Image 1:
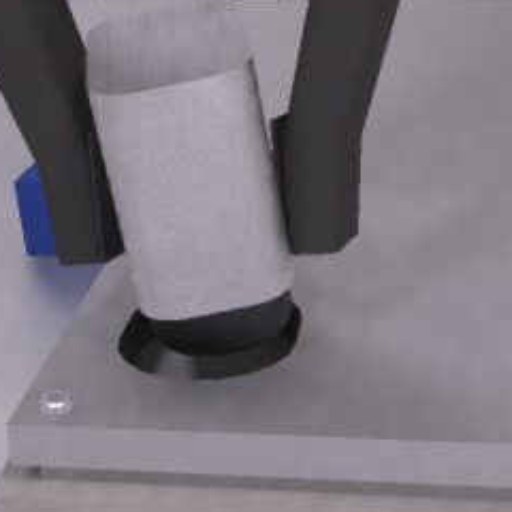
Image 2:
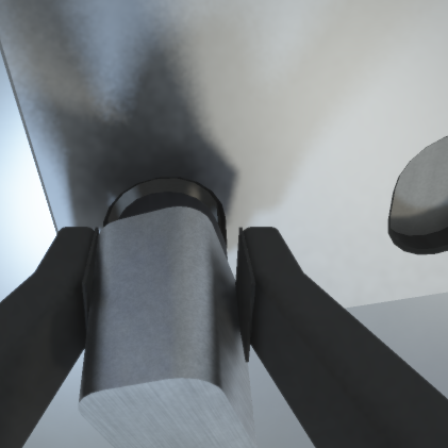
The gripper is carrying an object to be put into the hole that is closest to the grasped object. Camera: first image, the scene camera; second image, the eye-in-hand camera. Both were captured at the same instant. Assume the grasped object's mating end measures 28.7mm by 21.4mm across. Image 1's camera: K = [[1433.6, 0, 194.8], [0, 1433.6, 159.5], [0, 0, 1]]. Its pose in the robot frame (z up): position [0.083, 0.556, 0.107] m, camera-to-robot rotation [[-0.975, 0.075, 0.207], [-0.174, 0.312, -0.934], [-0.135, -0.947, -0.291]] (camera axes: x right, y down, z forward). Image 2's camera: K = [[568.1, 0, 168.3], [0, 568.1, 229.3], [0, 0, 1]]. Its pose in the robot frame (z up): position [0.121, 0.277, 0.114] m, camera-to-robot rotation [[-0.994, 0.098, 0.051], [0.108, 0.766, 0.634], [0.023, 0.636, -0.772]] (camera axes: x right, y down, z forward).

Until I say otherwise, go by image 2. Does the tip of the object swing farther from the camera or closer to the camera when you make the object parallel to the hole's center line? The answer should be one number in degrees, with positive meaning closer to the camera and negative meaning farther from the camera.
-7
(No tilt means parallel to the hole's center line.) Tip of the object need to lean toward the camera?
No
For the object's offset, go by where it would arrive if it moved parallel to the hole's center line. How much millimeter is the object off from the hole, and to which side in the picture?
1.4 mm to the right
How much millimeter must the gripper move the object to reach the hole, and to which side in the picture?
1.4 mm to the left
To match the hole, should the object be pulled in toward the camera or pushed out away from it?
Pushed out
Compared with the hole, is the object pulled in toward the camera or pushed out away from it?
Pulled in
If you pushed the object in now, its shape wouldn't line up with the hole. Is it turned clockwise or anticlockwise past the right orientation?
It's turned anticlockwise past it.
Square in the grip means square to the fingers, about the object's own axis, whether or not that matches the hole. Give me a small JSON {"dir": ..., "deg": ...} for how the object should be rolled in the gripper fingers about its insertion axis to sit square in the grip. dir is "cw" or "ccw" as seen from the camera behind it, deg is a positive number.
{"dir": "cw", "deg": 19}
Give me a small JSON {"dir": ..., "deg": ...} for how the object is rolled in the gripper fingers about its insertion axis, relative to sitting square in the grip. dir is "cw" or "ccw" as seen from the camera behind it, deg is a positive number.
{"dir": "ccw", "deg": 19}
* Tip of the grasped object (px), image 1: [221, 309]
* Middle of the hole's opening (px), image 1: [211, 329]
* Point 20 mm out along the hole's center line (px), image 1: [204, 205]
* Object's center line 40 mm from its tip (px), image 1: [170, 68]
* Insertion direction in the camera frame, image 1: [0.05, 0.95, 0.31]
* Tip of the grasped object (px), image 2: [172, 237]
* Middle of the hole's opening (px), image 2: [166, 240]
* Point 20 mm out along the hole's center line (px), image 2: [177, 306]
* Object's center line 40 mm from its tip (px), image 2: [173, 412]
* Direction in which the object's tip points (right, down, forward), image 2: [0.00, -0.73, 0.69]
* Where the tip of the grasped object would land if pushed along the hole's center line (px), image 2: [171, 230]
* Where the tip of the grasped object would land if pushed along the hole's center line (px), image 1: [222, 322]
